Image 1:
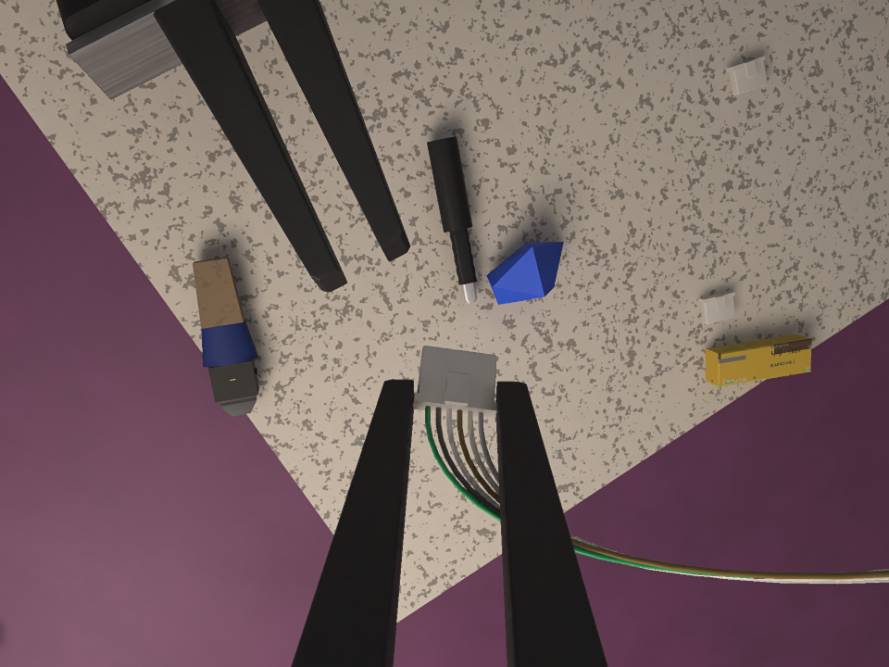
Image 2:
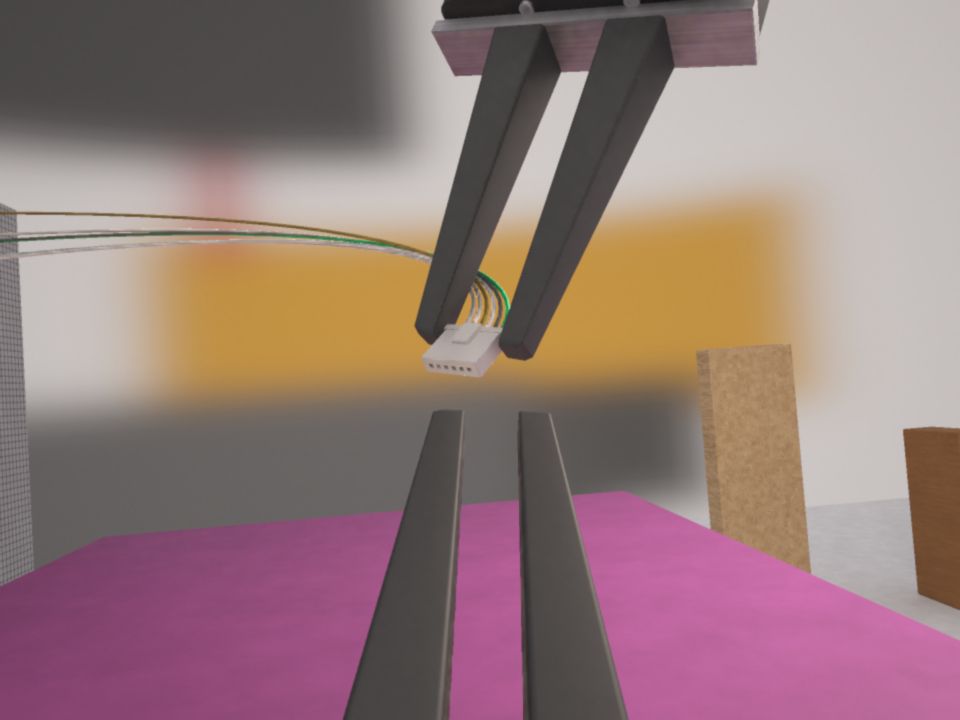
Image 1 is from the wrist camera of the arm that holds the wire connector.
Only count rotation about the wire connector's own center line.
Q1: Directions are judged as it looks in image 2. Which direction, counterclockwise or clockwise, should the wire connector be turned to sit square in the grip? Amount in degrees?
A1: clockwise, 8°

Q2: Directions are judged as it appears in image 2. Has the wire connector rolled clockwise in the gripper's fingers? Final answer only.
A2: no

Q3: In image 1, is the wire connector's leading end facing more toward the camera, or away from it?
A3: away

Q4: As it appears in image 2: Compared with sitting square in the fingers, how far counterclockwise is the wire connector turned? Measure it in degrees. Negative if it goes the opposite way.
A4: 8
